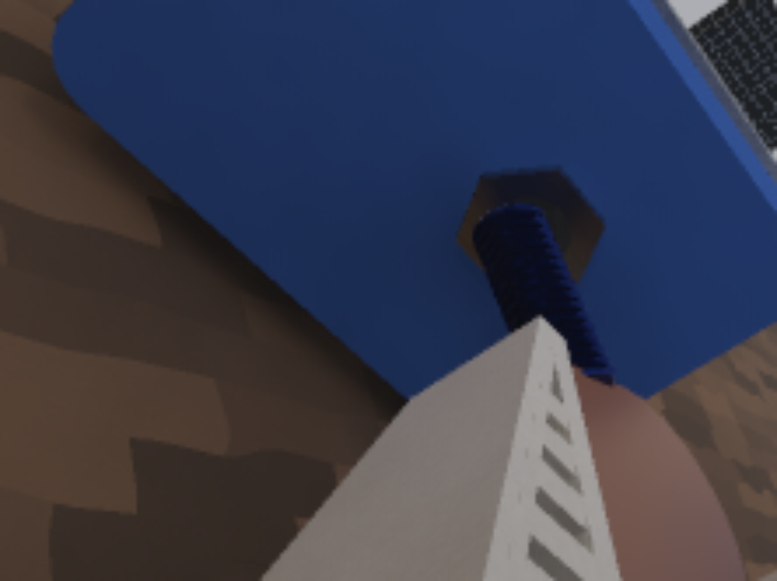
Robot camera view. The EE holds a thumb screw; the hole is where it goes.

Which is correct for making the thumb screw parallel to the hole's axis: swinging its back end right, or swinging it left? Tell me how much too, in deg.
25° left
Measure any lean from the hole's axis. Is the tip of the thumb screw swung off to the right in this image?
No.
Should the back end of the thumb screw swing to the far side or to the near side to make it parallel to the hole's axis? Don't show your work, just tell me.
near side
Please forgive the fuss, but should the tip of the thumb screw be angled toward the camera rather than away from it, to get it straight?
No
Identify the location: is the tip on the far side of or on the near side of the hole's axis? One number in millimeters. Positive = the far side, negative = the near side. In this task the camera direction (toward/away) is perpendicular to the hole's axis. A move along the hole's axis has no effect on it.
-3.5
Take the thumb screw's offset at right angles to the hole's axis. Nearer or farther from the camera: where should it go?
farther
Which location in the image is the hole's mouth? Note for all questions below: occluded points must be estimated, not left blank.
(530, 234)
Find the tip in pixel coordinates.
(508, 226)
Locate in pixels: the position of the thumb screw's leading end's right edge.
(544, 219)
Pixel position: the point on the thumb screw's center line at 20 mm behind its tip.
(562, 356)
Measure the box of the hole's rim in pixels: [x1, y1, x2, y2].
[490, 197, 571, 268]
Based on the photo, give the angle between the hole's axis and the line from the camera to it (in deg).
28
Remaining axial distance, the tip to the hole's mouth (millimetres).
5.5 mm
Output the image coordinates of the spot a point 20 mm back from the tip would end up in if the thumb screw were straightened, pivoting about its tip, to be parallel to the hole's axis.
(495, 309)
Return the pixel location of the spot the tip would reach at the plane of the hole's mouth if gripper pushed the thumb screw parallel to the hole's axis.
(511, 207)
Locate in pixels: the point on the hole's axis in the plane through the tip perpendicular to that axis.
(528, 253)
